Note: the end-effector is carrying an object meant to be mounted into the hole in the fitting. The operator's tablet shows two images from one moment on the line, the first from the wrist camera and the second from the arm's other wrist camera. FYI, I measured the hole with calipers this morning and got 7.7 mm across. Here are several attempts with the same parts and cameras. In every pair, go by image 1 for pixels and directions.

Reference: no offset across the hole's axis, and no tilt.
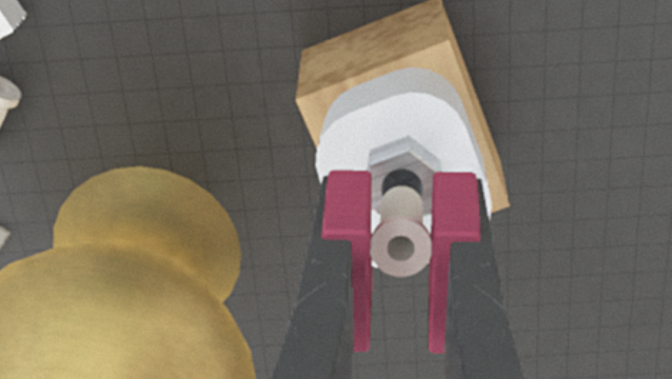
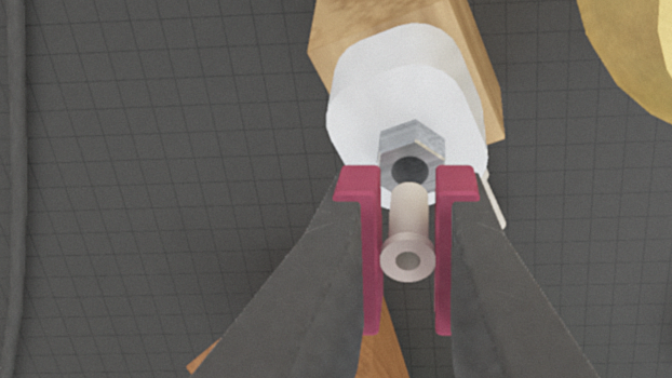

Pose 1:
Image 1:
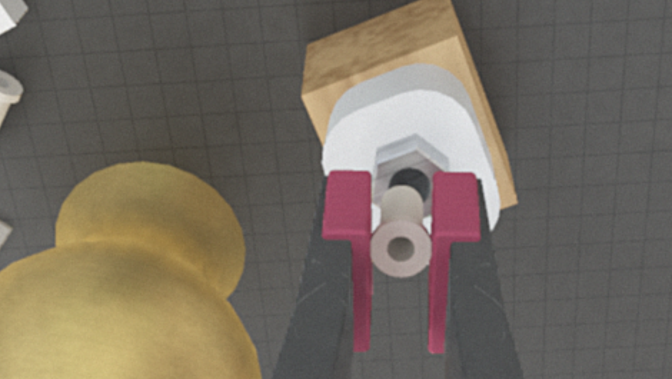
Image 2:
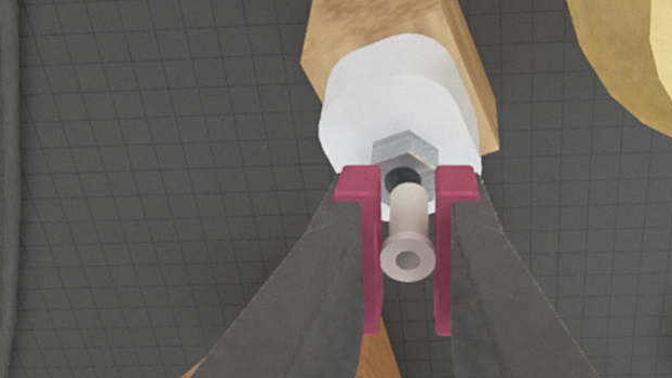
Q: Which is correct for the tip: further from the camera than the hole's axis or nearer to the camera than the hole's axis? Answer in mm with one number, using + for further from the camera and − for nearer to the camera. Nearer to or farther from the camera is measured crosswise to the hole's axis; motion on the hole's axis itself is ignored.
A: 1
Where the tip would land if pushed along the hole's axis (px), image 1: (401, 191)

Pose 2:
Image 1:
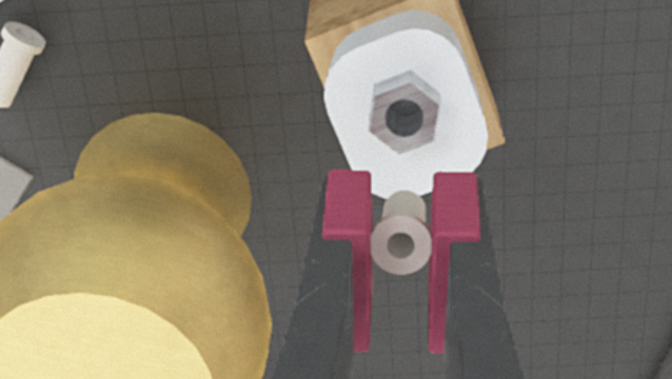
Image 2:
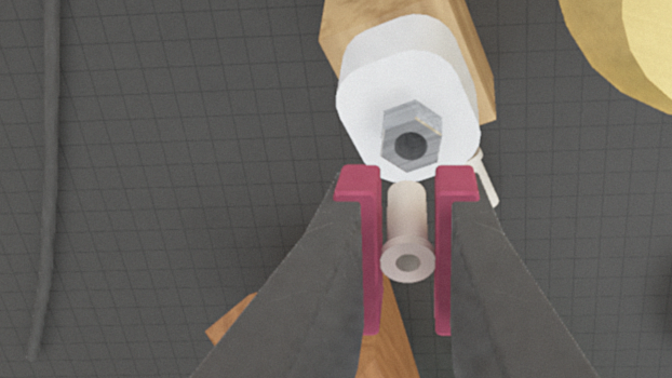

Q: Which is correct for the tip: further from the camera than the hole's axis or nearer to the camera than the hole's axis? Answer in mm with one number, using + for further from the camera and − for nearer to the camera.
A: 8
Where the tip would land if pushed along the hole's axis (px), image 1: (405, 156)

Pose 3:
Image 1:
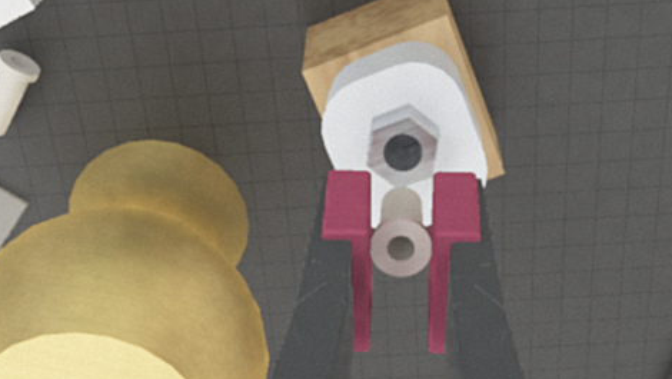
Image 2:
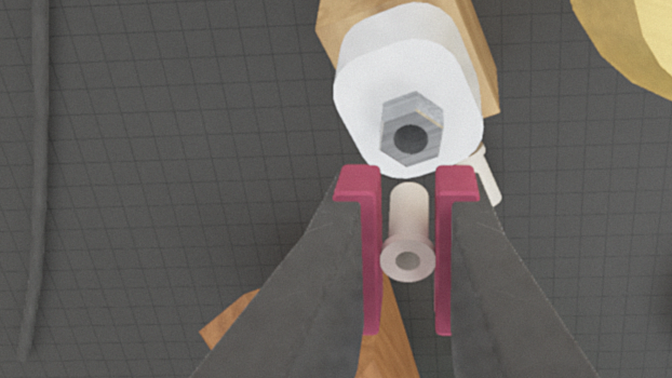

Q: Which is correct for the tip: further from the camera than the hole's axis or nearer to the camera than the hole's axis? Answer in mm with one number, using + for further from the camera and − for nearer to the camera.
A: 2
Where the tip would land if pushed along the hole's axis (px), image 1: (402, 162)

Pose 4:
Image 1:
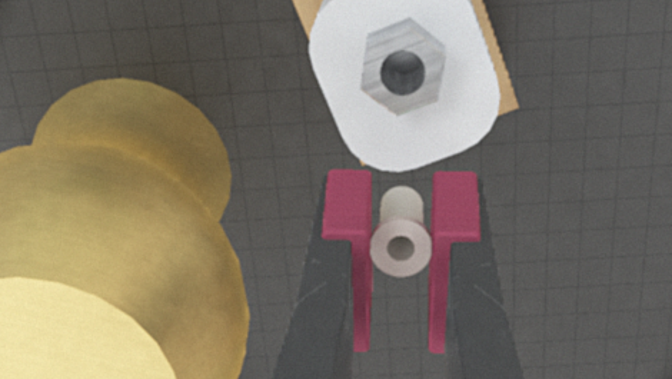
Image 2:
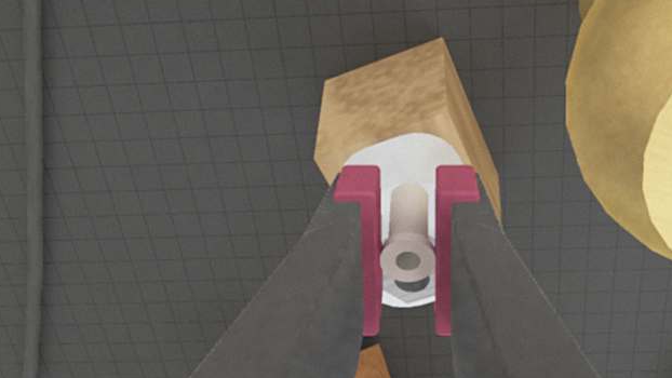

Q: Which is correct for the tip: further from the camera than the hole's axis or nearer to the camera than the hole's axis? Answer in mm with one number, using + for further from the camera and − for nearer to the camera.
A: 23
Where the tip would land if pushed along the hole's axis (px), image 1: (401, 202)

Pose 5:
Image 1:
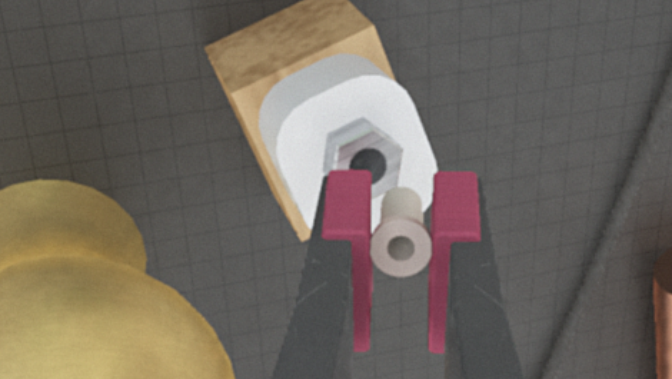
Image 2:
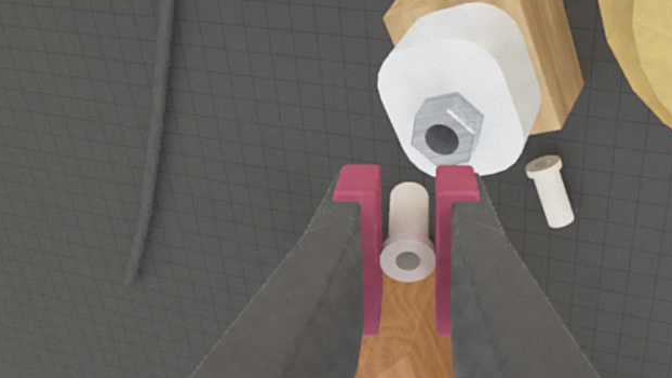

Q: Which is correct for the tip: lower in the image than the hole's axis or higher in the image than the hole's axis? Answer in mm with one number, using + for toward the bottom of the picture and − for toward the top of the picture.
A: 0
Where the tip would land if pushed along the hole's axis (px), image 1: (367, 167)
